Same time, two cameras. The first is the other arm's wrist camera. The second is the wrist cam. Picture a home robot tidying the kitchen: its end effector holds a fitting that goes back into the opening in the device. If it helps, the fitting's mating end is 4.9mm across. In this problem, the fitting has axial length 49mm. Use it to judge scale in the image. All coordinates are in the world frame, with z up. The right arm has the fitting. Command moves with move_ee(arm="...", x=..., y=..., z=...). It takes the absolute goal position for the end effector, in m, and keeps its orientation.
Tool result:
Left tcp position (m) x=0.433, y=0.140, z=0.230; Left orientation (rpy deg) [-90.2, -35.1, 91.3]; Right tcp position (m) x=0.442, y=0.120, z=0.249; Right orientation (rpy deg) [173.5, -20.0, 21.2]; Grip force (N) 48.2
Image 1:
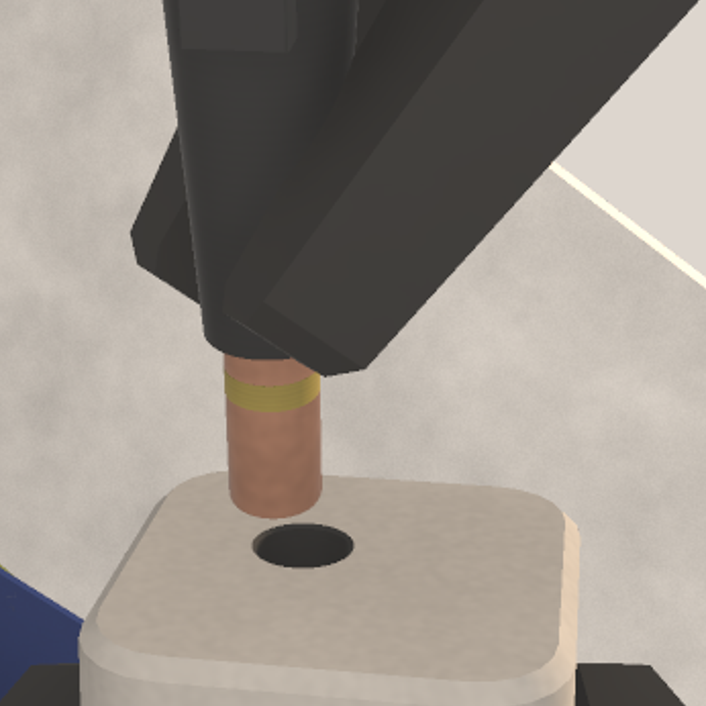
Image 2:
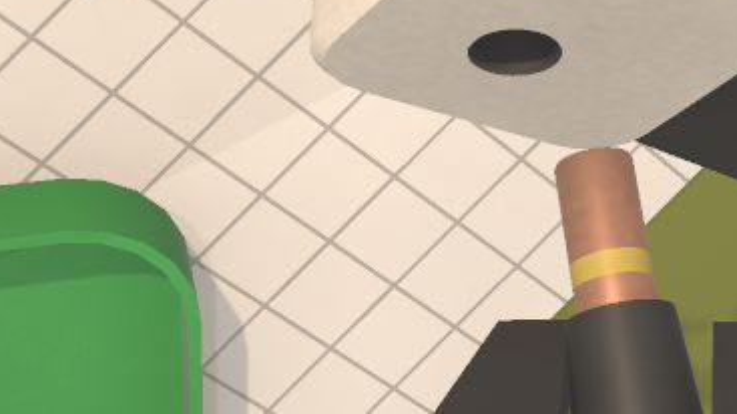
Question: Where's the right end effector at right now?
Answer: x=0.442, y=0.120, z=0.249

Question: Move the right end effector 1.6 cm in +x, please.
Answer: move_ee(arm="right", x=0.458, y=0.120, z=0.249)
